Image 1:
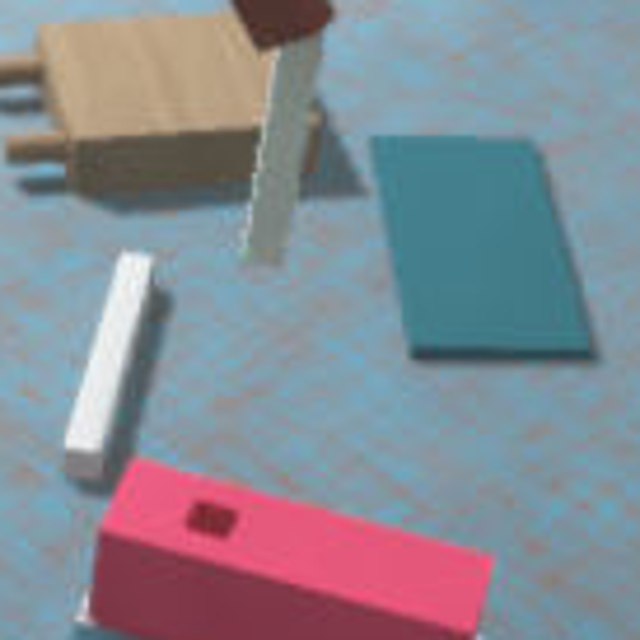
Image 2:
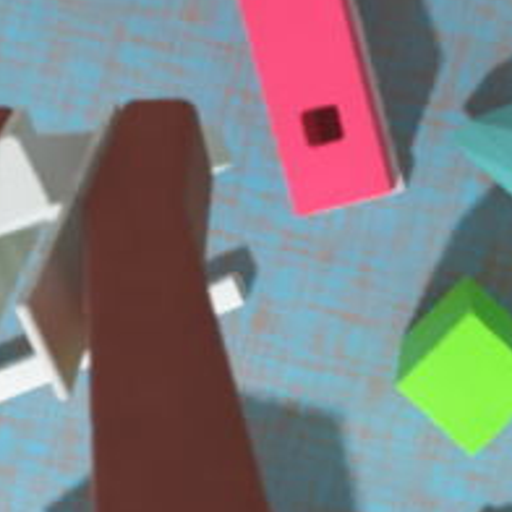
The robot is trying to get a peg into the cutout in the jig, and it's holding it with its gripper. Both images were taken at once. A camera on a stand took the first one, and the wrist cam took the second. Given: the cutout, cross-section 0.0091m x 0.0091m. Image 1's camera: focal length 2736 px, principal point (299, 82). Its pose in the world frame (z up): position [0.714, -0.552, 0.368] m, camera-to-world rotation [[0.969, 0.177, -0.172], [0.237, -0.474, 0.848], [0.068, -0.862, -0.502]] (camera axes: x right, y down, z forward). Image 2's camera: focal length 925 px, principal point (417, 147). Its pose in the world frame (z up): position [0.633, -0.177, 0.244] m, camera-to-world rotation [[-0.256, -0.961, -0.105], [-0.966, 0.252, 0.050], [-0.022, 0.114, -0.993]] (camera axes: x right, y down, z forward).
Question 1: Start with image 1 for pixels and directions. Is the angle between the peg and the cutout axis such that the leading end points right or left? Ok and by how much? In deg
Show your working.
Leading end at (264, 253)
30 mm back along its center line: (287, 120)
If it were straight, that would be at (287, 120)
The difference has a component of 0.0 px right
At about 5.47 px/mm, that's 0.0 / 5.47 = 0.0 mm
Its tail end leans asin(0.0 / 30) = 0° that way
Answer: 0 degrees
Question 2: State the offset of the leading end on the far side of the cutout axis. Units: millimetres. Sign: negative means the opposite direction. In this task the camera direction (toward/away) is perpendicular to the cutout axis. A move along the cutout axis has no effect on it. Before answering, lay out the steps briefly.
Leading end at (264, 253), cutout at (212, 519)
Gap along the axis ≈ 54.3 mm
Pushed straight in, it lands at (226, 476)
Its miss has a component of 44.6 px away from the camera
Scale that way ≈ 3.29 px/mm
Offset = 44.6 / 3.29 = 13.6 mm
Answer: 13.6
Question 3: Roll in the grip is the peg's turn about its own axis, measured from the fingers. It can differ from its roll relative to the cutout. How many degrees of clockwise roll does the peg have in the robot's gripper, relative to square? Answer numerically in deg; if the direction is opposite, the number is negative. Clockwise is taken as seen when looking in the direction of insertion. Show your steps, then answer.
Across its leading end, its midline runs from (243, 250) to (285, 256)
Square in the fingers, that would run from (245, 246) to (283, 261)
So it's rolled about 24° counterclockwise
Answer: -24
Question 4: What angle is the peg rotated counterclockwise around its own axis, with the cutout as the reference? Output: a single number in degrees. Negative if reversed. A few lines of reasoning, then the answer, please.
Across its leading end, its midline runs from (243, 250) to (285, 256)
Matched to the cutout, that would run from (244, 248) to (284, 259)
So it's rolled about 12° counterclockwise
Answer: 12
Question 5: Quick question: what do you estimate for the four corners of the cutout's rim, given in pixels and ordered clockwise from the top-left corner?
(196, 499), (241, 511), (229, 539), (184, 527)
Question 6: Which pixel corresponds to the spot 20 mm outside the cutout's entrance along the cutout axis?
(226, 439)
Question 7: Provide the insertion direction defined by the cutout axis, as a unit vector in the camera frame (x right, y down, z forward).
[-0.14, 0.85, 0.51]
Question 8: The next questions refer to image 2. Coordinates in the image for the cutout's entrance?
(322, 124)
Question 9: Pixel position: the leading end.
(206, 152)
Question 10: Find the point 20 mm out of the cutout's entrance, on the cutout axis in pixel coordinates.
(308, 125)
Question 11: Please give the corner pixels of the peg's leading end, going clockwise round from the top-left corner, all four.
(176, 142), (216, 122), (236, 163), (196, 182)
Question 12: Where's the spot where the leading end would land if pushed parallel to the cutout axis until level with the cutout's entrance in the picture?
(268, 142)
